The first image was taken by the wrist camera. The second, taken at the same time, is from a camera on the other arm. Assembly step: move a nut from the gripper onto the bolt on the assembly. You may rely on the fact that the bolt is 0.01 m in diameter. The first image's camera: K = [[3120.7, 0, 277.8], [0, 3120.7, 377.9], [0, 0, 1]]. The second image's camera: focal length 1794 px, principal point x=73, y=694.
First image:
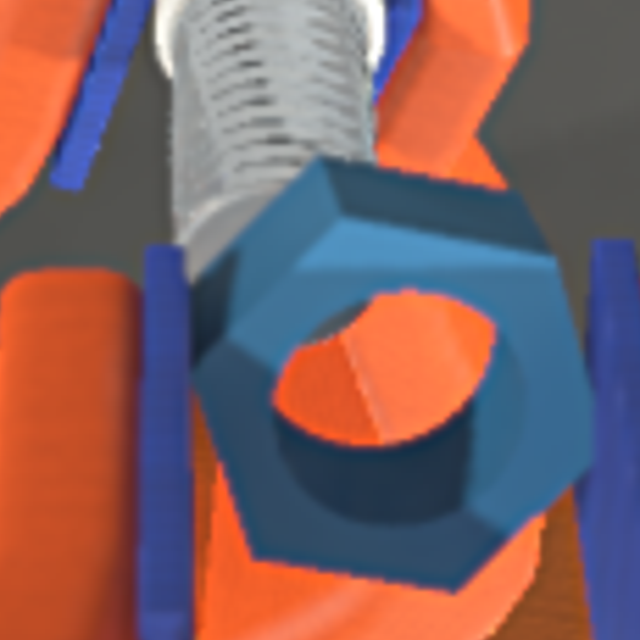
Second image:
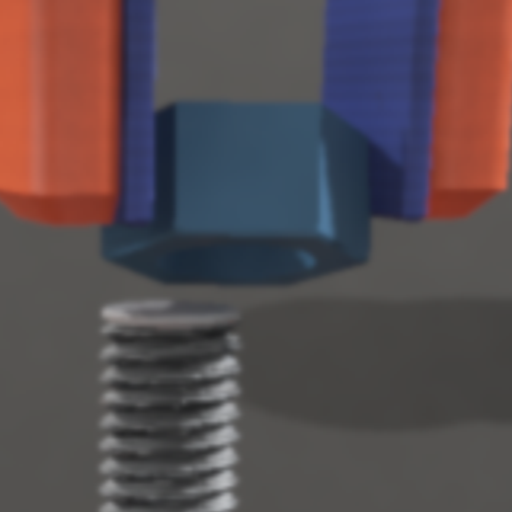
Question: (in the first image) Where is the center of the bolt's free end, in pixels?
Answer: x=278, y=272

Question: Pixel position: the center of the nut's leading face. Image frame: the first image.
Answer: x=373, y=334

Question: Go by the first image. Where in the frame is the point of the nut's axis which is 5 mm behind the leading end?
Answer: x=389, y=379

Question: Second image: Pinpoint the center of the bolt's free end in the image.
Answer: x=171, y=308

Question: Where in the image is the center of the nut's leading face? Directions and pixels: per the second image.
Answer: x=235, y=262

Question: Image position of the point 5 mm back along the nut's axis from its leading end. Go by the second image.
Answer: x=236, y=189

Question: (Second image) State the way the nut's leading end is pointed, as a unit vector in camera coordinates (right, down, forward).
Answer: [-0.01, 1.00, 0.02]

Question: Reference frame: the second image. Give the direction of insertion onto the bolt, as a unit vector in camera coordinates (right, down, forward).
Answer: [0.00, 0.95, 0.31]

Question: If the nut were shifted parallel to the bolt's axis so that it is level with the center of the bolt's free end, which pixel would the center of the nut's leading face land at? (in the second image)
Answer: x=234, y=308

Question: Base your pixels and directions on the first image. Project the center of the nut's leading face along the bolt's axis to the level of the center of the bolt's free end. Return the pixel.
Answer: x=370, y=292

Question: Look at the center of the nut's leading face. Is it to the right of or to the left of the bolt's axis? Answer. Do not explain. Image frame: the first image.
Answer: right

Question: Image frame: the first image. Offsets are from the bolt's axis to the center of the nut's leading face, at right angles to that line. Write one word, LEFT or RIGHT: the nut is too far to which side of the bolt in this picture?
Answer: RIGHT

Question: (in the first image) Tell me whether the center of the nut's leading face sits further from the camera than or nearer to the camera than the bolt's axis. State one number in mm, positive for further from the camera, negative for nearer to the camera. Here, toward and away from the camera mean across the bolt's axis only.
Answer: 1

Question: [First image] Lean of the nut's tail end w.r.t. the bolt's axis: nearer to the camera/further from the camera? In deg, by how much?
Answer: 16 deg nearer

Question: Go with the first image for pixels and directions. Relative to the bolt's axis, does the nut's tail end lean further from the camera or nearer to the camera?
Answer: nearer

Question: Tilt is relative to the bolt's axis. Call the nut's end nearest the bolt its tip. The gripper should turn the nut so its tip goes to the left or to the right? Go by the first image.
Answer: So the tip goes to the right.

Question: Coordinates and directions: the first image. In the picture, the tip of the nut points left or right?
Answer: left
